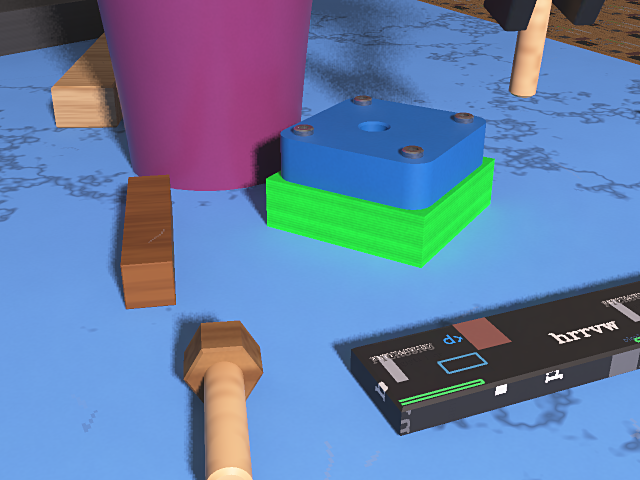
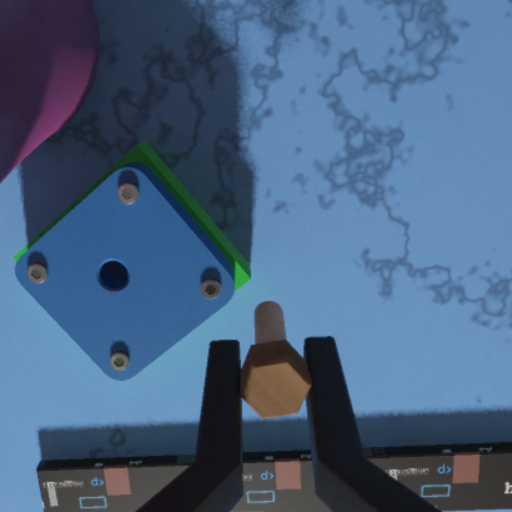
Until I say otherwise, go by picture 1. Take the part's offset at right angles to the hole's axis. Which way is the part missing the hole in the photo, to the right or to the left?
It's missing it to the right.
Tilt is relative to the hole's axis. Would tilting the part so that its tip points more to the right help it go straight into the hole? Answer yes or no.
yes
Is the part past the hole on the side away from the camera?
Yes
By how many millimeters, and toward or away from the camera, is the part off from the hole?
11.1 mm away from the camera.
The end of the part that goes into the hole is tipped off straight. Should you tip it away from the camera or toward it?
toward
